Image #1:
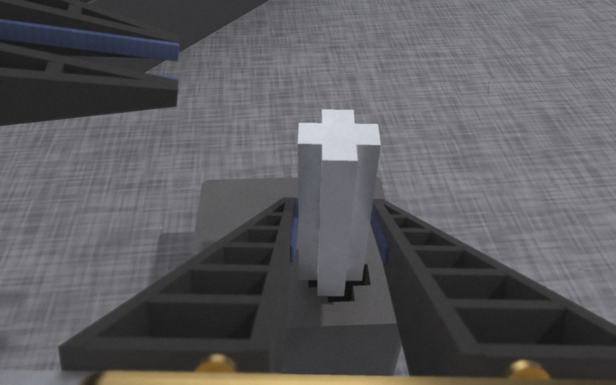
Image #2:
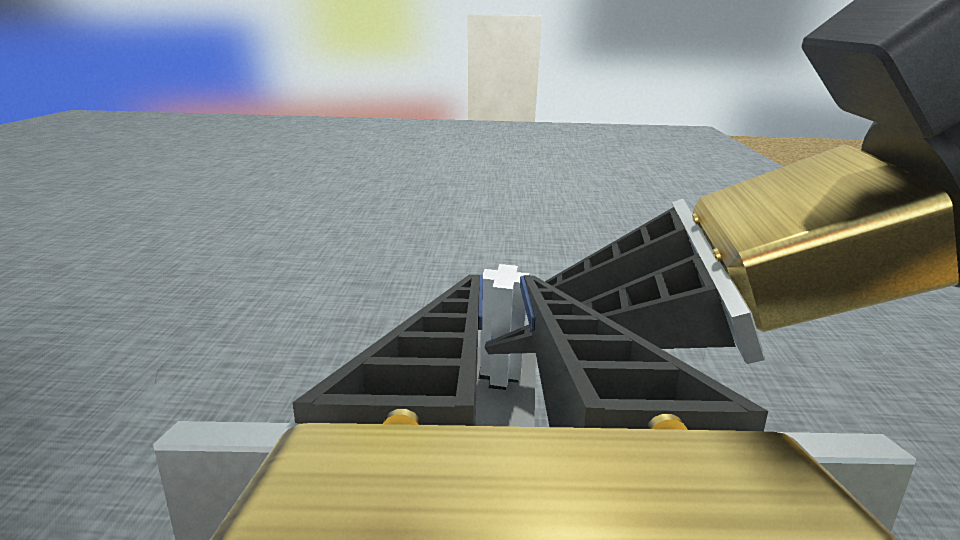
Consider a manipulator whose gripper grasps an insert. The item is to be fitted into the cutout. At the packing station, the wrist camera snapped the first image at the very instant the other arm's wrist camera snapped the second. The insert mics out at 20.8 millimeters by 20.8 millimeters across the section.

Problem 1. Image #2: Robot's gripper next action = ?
Twist the insert 4 degrees counterclockwise, as seen from its upper end. Move the insert 1.2 mm left and 3.3 mm away from the camera. Then guide it straight in.
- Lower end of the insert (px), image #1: (330, 269)
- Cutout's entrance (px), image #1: (338, 275)
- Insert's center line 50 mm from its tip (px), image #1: (337, 157)
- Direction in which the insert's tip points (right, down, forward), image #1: [-0.01, 0.71, 0.71]
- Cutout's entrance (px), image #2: (498, 374)
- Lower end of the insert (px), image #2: (501, 371)
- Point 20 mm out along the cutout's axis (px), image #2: (500, 345)
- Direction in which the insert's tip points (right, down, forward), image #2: [-0.01, 0.87, 0.50]
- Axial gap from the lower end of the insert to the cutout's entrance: 5.3 mm
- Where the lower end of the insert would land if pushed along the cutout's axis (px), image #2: (500, 379)
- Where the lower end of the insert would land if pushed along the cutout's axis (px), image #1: (329, 279)
